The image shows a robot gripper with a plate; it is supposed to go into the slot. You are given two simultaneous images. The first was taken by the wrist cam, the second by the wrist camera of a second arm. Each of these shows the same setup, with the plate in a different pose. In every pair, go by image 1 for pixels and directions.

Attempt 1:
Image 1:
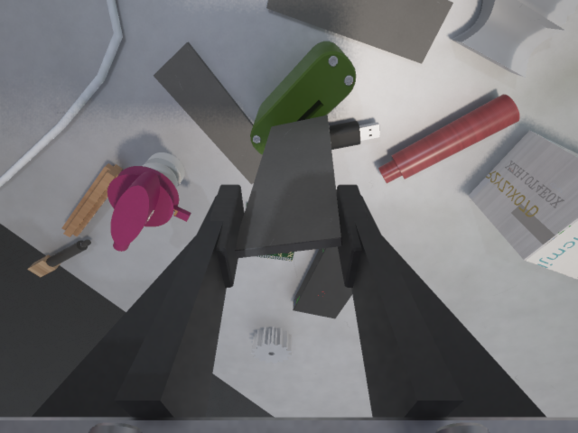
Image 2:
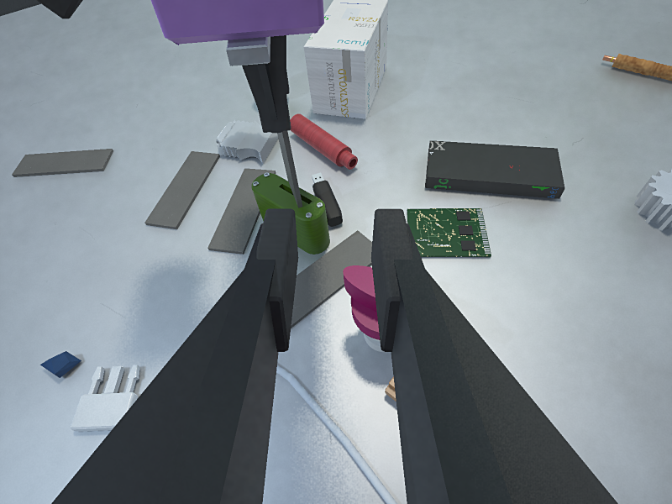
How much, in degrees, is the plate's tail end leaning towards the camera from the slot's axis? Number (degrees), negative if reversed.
-1
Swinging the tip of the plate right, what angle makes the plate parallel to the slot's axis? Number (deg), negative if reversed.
-3
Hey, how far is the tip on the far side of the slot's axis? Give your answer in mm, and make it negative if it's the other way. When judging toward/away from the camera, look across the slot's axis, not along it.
0.0
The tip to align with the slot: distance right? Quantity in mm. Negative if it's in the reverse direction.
0.0
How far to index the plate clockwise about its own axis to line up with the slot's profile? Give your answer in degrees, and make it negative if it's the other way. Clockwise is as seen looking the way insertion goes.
-32

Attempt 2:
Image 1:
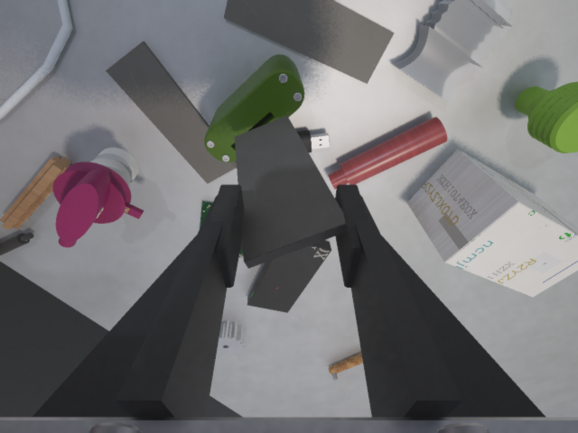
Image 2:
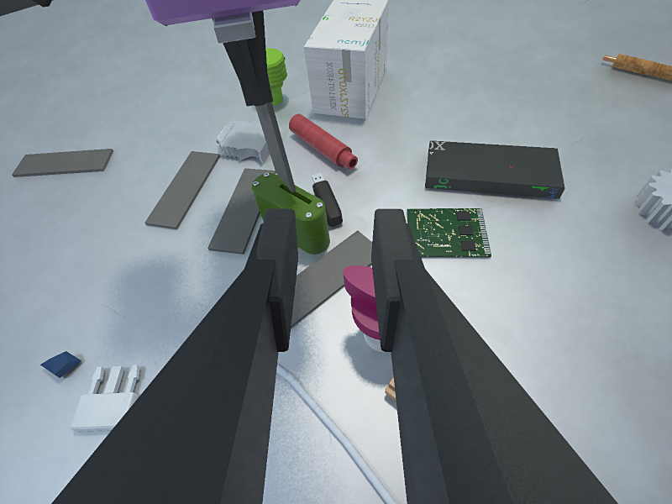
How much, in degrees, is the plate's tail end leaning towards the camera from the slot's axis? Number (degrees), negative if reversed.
4
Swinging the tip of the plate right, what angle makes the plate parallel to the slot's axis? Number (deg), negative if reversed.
7
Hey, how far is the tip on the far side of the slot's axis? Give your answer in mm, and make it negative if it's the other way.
-5.4
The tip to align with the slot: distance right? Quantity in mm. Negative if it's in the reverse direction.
-4.9
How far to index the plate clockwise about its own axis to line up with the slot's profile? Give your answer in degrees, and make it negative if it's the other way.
-21

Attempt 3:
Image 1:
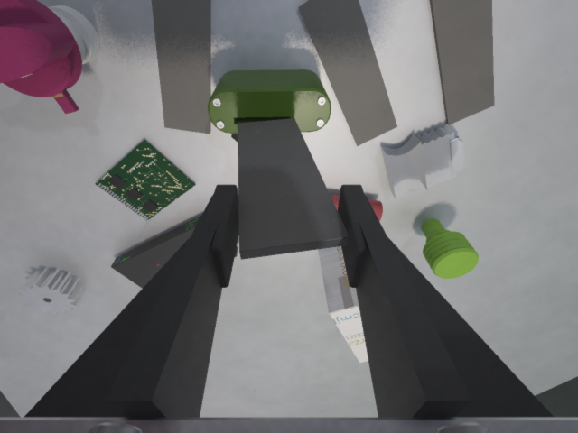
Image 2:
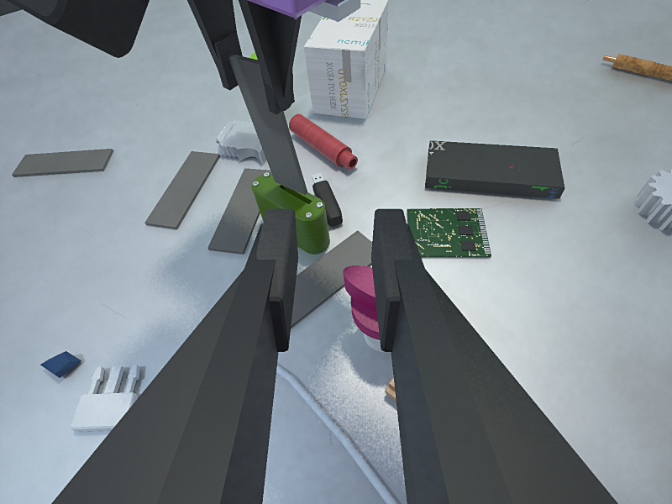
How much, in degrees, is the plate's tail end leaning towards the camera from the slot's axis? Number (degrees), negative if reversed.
2
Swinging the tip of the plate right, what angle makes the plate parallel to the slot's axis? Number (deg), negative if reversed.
6
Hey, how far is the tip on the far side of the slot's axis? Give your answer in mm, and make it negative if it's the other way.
-0.8
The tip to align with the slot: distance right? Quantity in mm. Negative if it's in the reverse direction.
-2.1
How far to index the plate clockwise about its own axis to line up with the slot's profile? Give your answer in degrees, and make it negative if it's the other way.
2
